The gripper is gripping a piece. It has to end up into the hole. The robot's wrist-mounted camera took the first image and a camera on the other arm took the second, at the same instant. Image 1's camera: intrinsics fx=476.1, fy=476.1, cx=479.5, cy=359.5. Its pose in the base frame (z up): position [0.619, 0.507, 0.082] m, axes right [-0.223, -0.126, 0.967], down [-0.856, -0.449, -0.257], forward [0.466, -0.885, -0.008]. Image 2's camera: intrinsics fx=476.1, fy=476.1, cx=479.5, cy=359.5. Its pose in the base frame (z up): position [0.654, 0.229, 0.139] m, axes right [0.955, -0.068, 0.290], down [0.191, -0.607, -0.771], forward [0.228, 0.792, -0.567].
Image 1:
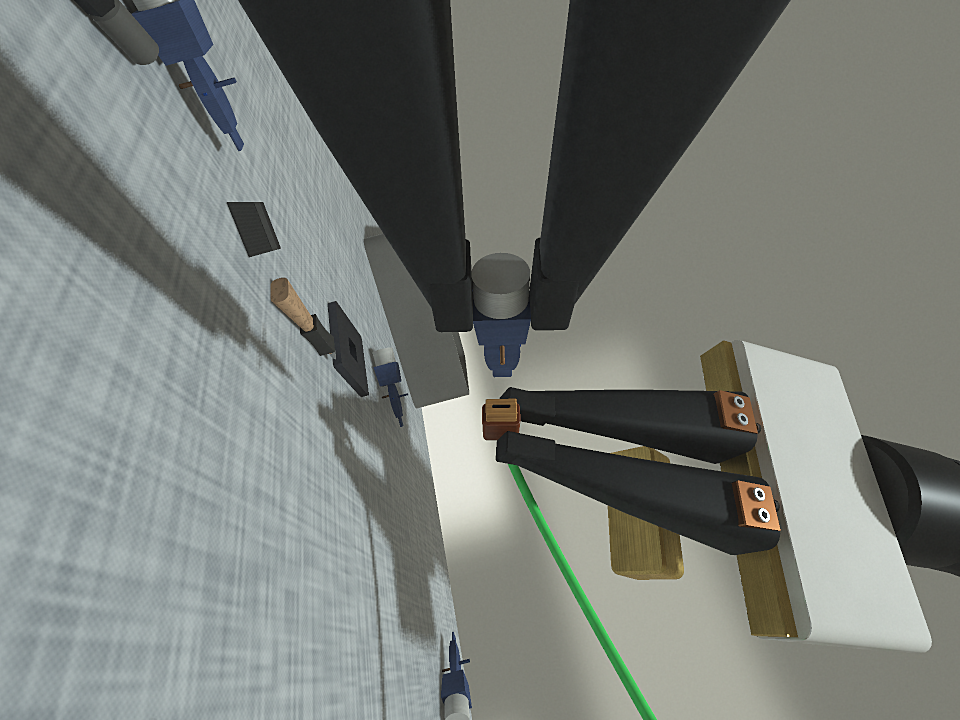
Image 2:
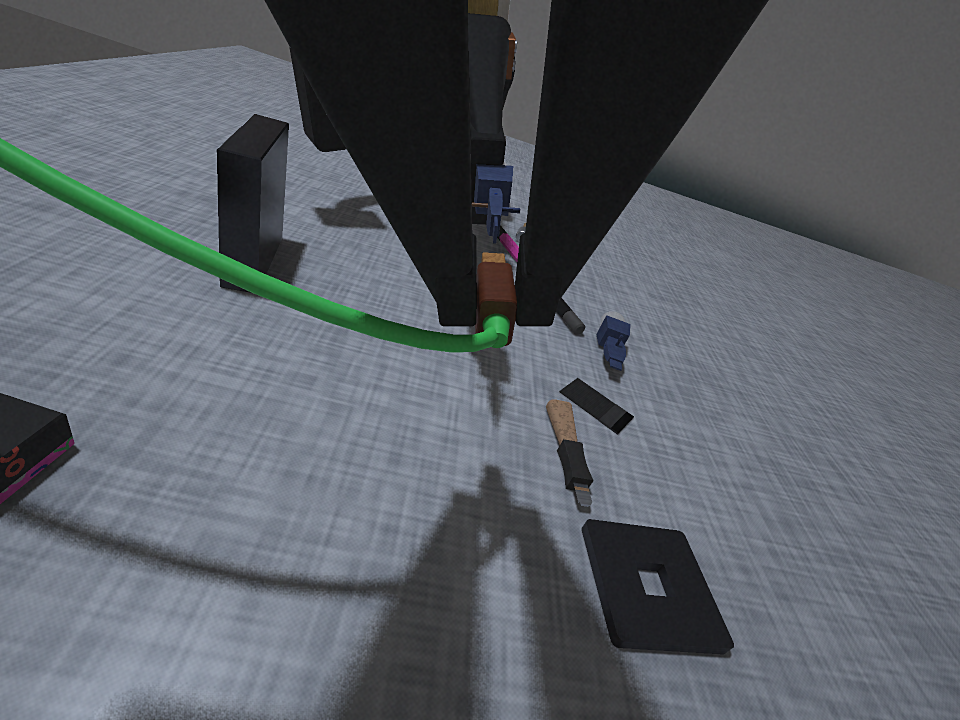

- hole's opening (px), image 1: (501, 406)
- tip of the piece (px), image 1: (502, 375)
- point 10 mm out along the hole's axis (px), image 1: (501, 394)
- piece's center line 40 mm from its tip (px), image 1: (501, 299)
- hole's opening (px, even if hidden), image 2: (491, 270)
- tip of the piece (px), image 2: (495, 234)
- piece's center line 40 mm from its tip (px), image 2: (493, 184)
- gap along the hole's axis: 19.9 mm
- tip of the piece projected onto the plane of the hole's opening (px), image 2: (499, 269)
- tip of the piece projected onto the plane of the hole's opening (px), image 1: (501, 400)

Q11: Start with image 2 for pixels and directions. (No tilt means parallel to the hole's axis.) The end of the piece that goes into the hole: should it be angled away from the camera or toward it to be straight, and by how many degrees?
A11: Away from the camera, 2°

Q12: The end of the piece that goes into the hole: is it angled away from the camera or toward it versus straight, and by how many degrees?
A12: Toward the camera, 2°

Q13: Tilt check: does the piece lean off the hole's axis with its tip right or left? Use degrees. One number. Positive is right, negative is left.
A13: -2

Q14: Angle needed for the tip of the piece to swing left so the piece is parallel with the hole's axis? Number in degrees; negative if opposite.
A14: -2

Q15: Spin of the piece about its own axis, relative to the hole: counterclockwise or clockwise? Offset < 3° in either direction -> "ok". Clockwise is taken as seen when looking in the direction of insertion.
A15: ok
